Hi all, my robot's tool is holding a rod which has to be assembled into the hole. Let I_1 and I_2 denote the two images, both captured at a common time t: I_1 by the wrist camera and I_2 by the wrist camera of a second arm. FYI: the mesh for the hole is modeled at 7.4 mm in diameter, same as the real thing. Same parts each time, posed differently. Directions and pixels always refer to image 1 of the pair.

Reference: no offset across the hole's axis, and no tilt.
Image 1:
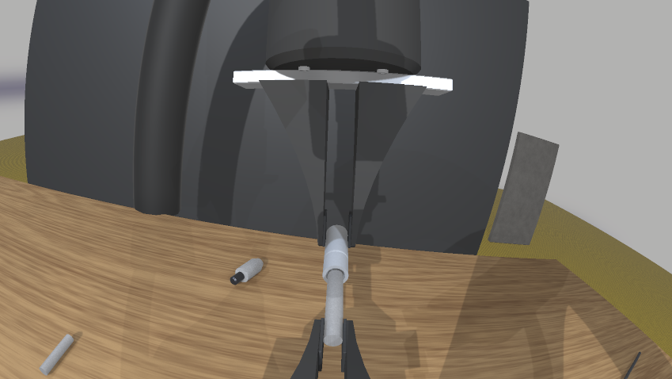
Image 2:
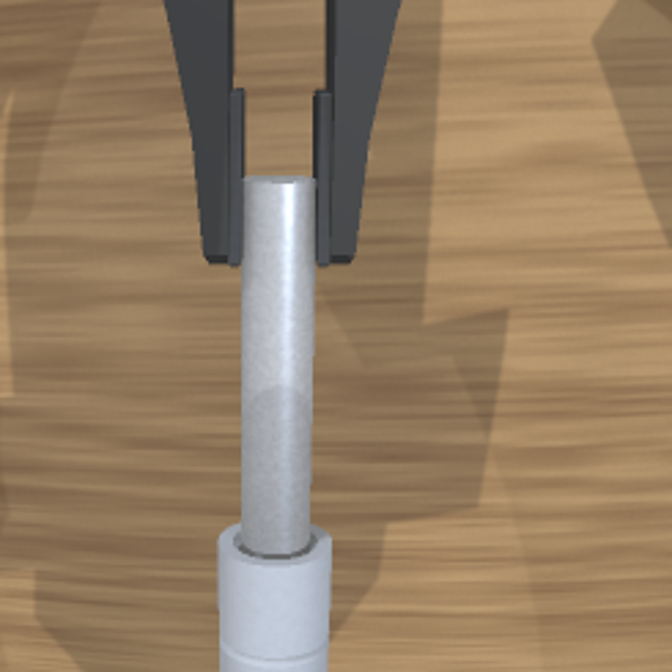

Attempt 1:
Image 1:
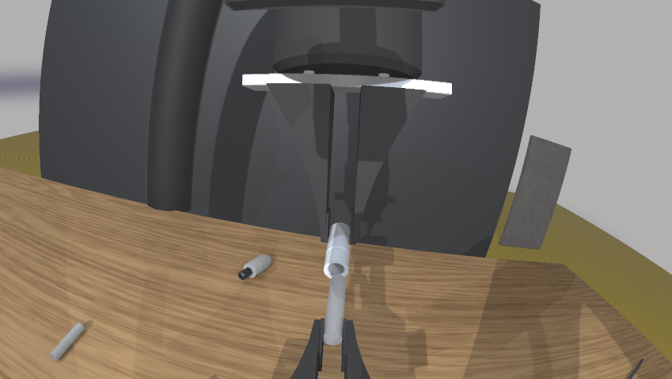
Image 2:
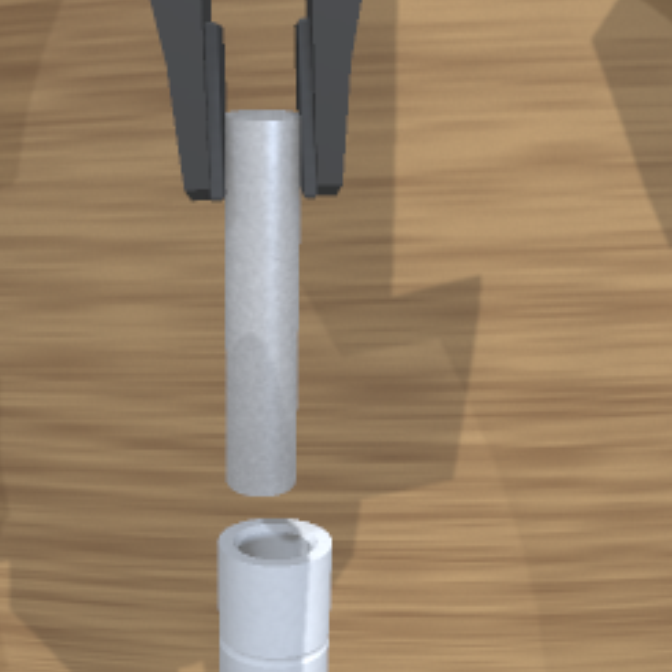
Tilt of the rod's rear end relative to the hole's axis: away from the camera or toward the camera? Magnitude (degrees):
6 degrees toward

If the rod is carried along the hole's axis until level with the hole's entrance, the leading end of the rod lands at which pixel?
(339, 271)

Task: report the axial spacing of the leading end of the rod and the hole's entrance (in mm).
6.5
